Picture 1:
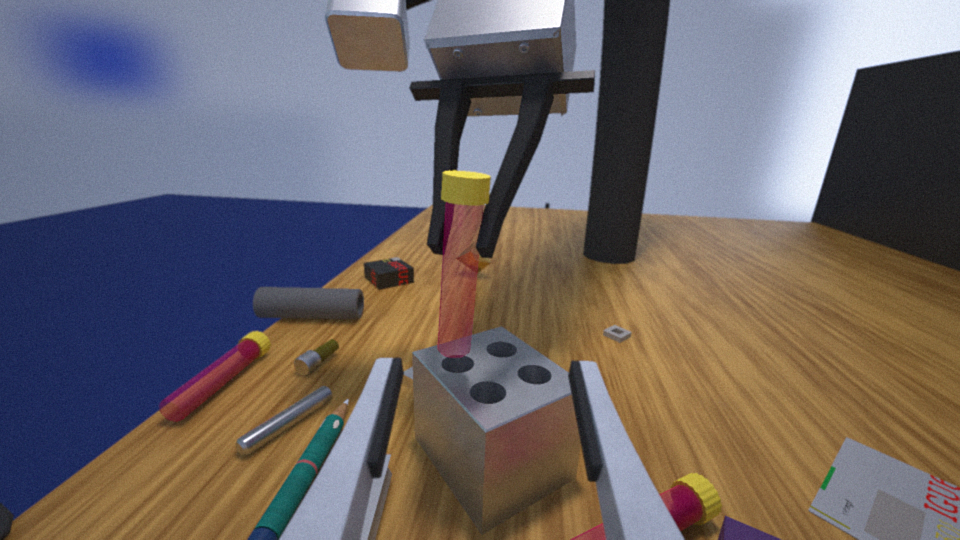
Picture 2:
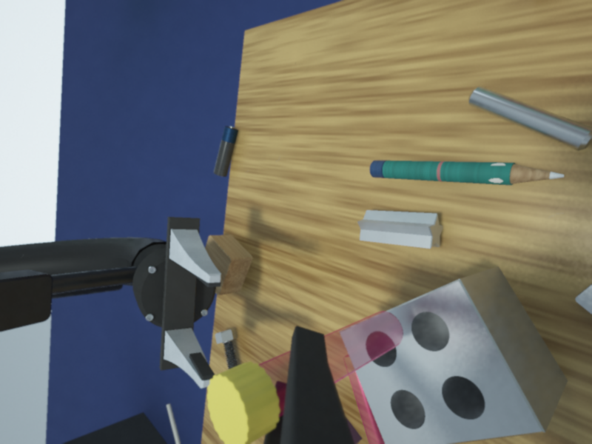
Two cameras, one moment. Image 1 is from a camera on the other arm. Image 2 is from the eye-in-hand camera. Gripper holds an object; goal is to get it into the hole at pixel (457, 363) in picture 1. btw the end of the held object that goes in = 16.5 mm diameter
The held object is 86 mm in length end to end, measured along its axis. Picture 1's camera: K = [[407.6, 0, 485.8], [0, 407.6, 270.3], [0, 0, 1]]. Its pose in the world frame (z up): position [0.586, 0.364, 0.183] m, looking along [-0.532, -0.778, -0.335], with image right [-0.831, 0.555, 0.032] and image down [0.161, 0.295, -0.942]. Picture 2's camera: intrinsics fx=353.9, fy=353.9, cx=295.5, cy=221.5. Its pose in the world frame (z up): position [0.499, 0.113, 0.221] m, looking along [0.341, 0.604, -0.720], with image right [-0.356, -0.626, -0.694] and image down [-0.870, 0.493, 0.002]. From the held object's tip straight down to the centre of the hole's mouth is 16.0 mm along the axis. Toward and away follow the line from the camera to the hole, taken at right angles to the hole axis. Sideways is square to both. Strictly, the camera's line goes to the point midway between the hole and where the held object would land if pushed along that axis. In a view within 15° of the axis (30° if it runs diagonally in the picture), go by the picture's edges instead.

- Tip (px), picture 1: [453, 349]
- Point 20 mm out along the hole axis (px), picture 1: [458, 330]
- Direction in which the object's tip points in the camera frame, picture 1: [-0.09, 0.93, 0.35]
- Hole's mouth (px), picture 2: [429, 331]
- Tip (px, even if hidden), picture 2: [387, 328]
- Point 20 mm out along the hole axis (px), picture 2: [409, 342]
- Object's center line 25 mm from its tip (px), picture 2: [354, 345]
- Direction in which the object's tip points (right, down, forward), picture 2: [0.71, -0.06, 0.70]
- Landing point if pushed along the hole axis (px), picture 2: [404, 321]
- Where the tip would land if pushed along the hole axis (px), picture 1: [453, 377]
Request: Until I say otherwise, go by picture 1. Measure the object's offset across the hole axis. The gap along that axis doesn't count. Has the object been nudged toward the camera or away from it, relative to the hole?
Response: Toward it
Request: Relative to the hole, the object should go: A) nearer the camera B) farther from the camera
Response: B
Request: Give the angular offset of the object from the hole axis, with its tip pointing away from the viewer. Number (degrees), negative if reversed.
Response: 1
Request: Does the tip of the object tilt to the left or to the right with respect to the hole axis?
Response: Left
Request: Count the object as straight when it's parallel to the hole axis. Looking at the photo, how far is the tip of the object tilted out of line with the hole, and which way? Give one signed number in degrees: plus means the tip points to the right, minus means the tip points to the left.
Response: -3°
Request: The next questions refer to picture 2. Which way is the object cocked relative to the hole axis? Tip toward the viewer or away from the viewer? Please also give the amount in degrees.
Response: 3° toward
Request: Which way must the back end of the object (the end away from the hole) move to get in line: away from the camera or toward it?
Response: Toward it
